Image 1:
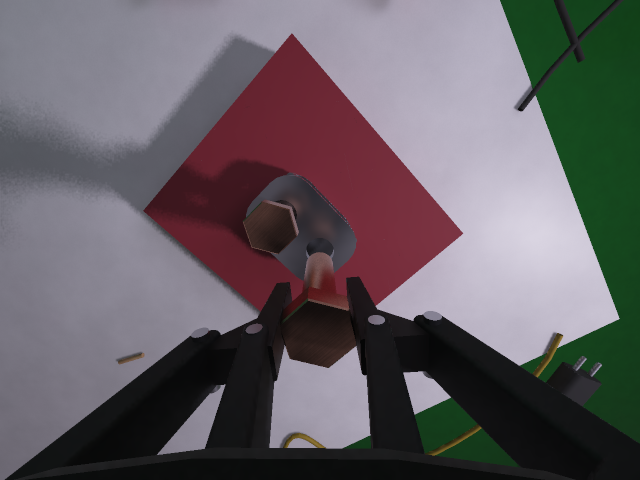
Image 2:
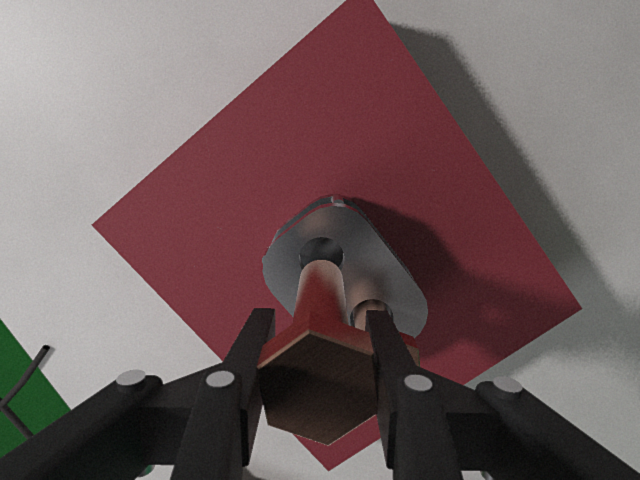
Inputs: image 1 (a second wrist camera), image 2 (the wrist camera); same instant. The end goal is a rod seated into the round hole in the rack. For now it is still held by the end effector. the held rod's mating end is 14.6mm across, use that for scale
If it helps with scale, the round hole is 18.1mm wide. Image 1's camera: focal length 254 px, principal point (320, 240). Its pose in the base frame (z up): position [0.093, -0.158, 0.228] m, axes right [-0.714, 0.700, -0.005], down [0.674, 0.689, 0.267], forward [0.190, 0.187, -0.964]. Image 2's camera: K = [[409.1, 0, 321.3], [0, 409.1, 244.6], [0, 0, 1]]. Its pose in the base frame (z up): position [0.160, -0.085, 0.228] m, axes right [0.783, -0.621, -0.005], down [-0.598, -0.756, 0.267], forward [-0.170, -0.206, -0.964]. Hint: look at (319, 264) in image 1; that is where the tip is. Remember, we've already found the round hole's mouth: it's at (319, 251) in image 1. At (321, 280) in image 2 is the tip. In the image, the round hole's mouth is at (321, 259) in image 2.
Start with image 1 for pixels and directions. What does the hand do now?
It's lined up and straight, so push it straight in.
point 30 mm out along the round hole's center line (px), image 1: (319, 269)
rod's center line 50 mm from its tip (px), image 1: (318, 314)
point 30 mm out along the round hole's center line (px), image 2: (321, 286)
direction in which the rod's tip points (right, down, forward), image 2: [0.01, -0.27, 0.96]
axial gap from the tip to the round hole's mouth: 23.8 mm
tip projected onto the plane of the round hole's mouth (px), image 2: (321, 259)
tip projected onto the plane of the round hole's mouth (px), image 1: (319, 251)
